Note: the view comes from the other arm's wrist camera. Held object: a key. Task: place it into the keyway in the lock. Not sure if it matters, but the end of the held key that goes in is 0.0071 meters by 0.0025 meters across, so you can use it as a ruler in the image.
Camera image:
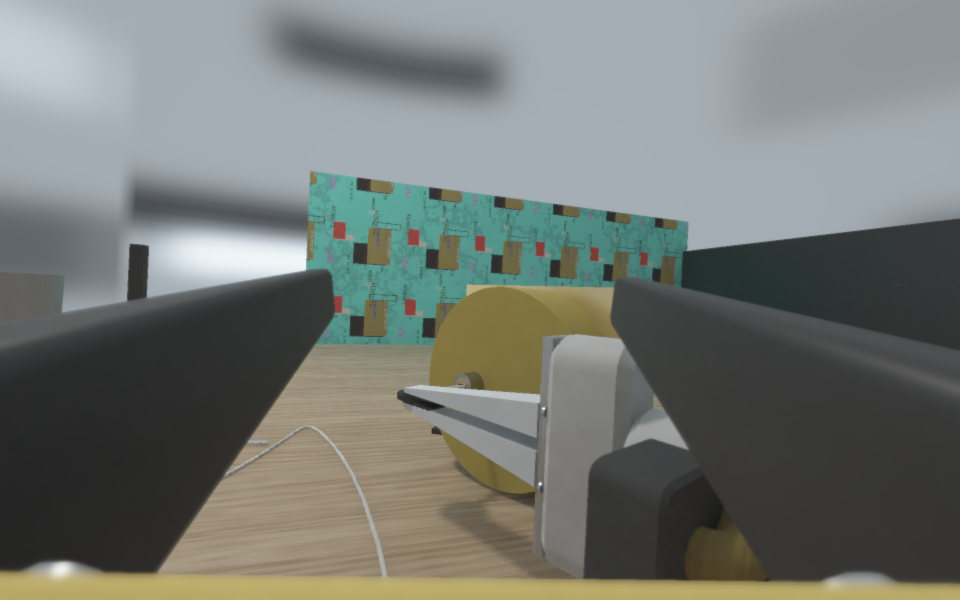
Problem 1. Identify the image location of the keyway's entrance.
(461, 386)

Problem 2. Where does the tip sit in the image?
(464, 386)

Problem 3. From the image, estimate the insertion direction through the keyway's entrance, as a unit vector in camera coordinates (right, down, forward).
[0.67, 0.03, 0.74]

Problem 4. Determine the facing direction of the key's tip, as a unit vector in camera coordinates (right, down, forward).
[0.67, 0.03, 0.74]

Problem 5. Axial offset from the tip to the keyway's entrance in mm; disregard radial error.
0 mm

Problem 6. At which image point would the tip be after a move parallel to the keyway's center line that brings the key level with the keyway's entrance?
(464, 386)

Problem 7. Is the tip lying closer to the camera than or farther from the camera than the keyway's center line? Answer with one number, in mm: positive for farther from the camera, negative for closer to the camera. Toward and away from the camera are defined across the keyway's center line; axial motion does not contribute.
-2

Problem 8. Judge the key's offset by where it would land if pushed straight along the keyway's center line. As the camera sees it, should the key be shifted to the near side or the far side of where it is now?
the far side

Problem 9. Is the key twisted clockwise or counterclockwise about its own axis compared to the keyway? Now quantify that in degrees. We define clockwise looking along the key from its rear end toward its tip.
Unclear from this view: probably between 22 deg clockwise and 13 deg counterclockwise. I'd look again from closer, or from another side.

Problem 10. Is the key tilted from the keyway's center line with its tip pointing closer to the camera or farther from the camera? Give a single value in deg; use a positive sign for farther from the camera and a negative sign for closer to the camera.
0

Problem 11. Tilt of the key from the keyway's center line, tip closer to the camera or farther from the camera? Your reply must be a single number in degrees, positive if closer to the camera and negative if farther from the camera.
0
